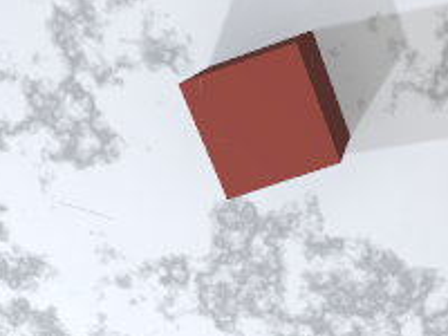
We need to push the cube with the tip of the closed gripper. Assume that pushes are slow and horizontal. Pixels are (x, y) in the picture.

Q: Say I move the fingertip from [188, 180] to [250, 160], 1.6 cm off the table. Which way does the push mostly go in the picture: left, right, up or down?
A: right

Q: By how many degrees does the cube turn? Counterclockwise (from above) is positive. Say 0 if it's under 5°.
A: 17
